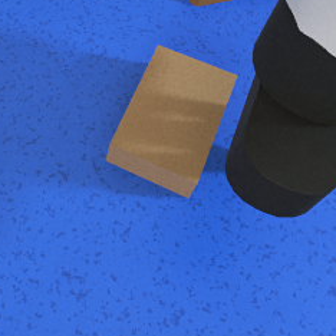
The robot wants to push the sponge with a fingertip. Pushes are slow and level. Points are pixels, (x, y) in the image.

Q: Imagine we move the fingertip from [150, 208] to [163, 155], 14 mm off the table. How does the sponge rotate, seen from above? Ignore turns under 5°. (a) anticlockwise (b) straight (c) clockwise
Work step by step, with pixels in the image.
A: In the image, it goes mostly up.
The center of mass is at [172, 117].
The push's line passes through the center of mass.
Pushing up, through the center of mass, slides it with almost no turn.
Answer: b
